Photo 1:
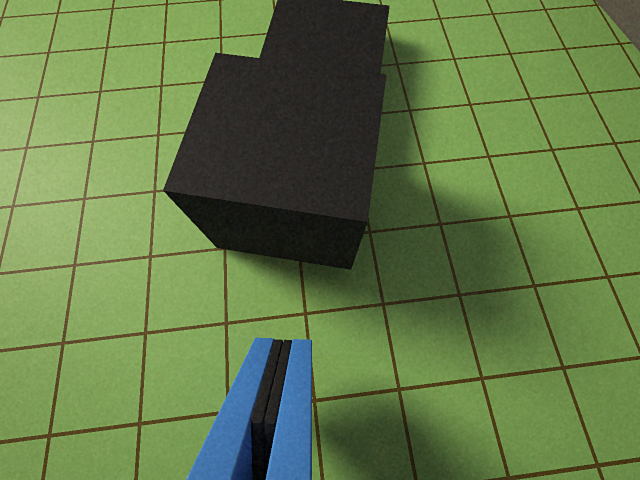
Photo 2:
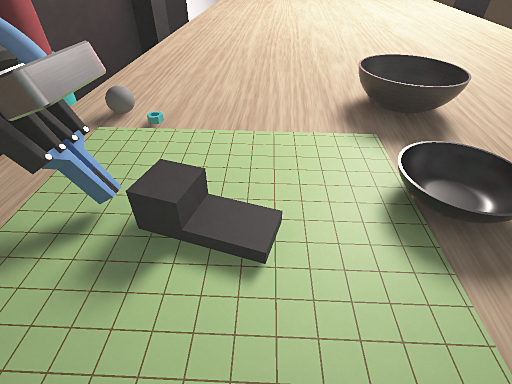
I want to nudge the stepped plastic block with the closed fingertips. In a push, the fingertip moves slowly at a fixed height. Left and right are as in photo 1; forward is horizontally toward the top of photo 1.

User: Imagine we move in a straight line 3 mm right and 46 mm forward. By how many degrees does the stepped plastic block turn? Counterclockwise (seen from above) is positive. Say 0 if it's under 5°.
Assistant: 0
